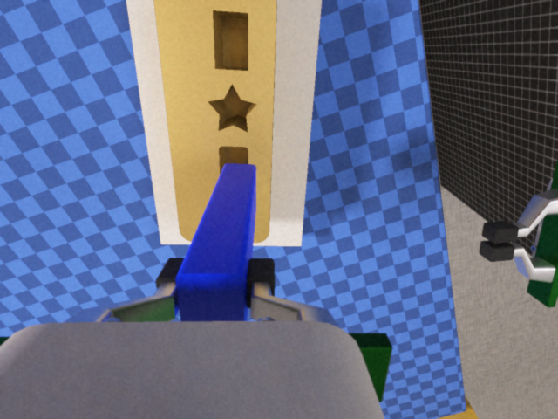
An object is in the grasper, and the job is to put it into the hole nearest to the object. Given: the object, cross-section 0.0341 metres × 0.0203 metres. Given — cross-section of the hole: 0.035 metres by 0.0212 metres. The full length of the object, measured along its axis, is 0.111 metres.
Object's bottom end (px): x=240, y=189
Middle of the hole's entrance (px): x=234, y=169
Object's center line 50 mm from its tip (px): x=232, y=226
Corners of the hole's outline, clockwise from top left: x=218, y=145, x=248, y=147, x=248, y=191, x=220, y=190
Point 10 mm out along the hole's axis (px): x=232, y=174
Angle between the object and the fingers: 5°
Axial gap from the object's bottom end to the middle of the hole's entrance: 38.5 mm
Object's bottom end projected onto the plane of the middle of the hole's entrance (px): x=244, y=169
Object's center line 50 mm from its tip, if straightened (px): x=232, y=228
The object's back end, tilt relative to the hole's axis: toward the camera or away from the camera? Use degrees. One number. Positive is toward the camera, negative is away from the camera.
1
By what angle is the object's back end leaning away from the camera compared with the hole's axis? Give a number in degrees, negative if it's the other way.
-1
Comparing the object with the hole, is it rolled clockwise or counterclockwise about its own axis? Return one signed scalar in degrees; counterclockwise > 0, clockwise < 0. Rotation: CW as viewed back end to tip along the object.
0
